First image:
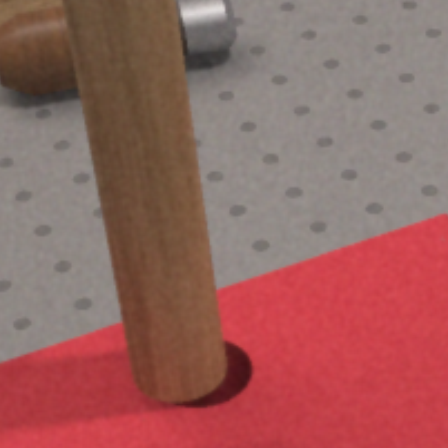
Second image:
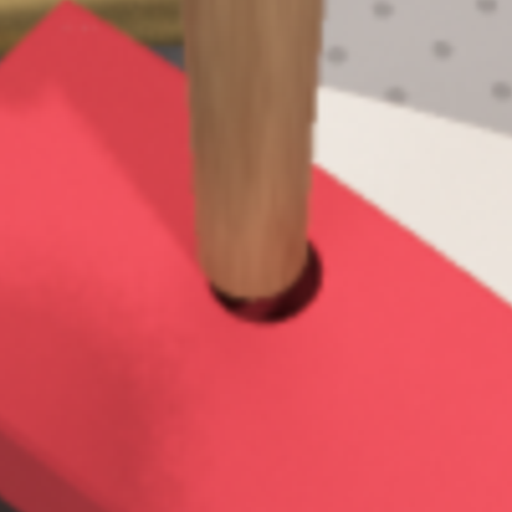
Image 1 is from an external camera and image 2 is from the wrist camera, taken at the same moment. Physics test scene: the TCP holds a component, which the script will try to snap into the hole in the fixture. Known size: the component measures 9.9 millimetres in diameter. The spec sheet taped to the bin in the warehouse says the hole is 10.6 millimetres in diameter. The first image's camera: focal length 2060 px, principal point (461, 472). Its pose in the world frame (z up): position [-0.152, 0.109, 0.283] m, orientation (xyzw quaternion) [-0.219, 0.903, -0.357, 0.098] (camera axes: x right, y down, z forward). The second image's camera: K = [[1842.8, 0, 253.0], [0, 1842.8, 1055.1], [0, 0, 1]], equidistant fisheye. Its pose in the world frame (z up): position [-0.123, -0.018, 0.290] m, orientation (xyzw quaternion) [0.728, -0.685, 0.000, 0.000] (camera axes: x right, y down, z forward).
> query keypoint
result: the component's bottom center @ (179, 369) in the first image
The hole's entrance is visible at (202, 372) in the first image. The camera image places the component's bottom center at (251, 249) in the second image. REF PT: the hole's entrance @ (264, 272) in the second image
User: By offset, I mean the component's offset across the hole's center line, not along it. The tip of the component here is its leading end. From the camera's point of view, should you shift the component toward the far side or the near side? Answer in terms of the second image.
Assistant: The near side

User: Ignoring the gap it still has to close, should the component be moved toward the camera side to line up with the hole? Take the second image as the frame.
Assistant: Yes
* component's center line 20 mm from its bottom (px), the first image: (155, 220)
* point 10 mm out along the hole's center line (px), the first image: (191, 301)
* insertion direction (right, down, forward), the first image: [0.02, 0.69, 0.73]
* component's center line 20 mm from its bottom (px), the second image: (252, 147)
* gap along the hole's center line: 0.8 mm
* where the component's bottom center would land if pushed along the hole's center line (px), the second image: (251, 253)
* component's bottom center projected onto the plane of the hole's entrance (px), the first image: (180, 374)
